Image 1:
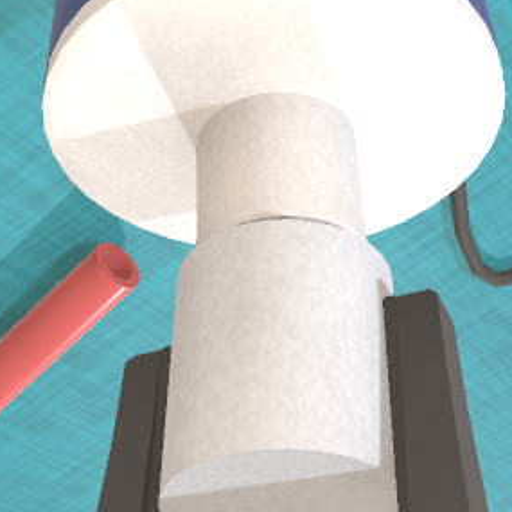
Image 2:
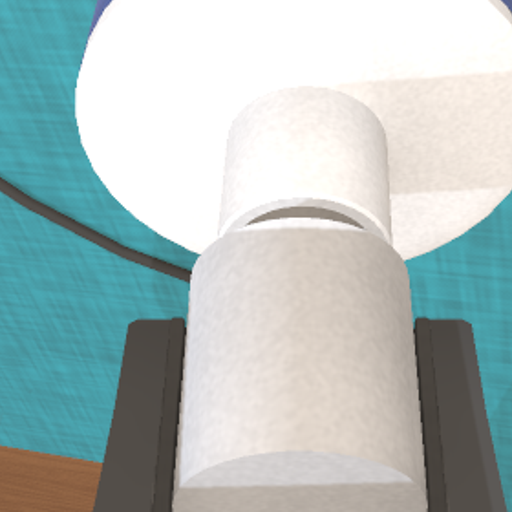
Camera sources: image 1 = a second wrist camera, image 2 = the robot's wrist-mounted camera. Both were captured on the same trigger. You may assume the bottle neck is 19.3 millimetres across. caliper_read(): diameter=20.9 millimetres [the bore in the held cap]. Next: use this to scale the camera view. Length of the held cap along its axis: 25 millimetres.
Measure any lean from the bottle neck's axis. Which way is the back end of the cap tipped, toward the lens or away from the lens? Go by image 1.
Toward the lens
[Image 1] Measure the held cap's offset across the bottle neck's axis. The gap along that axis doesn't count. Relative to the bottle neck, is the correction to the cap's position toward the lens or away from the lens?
Away from the lens
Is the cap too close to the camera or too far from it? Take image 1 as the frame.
Too close
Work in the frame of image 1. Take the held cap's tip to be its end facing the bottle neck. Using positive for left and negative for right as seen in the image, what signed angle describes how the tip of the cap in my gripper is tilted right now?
-3°
